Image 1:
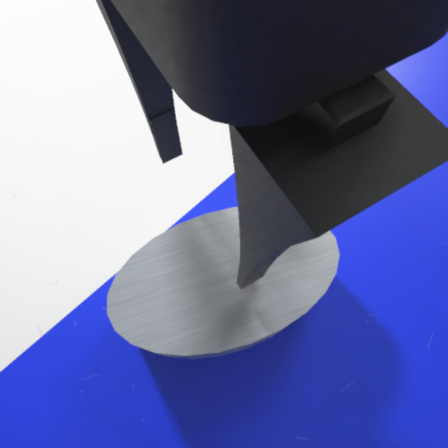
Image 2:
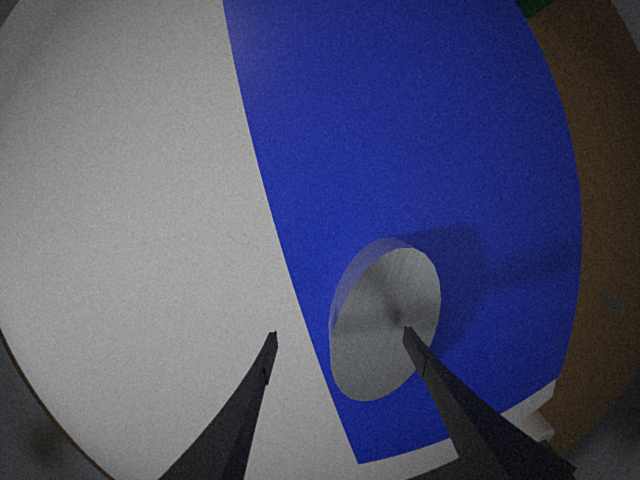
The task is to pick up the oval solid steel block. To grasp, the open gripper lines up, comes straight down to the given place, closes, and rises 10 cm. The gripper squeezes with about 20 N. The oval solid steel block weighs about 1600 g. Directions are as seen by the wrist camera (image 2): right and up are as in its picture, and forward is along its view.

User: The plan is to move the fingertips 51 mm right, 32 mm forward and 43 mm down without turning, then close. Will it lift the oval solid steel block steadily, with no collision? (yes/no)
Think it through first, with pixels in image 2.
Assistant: Open fingertips: (358, 374) and (446, 363)
Their height above the table: 20 mm
Way in: a finger hits the oval solid steel block at (361, 383).
Answer: no

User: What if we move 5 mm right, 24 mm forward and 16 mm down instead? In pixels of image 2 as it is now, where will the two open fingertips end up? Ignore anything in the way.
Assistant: (291, 346) and (396, 342)

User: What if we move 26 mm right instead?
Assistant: (323, 339) and (442, 330)

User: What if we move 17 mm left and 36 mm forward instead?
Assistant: (261, 318) and (363, 317)
